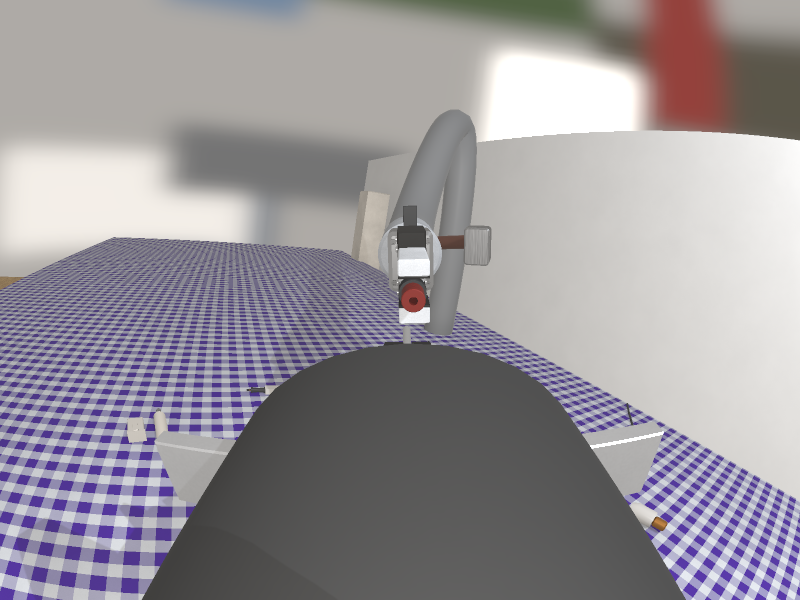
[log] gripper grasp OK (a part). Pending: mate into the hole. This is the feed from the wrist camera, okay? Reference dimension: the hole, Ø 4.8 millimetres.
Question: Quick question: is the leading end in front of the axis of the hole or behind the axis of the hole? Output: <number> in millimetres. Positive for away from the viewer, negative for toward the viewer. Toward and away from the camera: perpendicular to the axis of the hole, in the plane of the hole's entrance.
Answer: +5.6
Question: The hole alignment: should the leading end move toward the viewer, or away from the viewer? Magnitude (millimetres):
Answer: toward, 5.6 mm
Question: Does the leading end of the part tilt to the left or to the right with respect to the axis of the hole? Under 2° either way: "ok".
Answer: ok
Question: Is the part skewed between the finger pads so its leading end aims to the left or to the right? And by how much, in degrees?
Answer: 0°
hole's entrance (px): (413, 301)
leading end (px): (406, 329)
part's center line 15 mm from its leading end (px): (407, 342)
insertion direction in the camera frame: [0.00, -0.30, 0.96]
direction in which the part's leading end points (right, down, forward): [0.00, -0.33, 0.94]
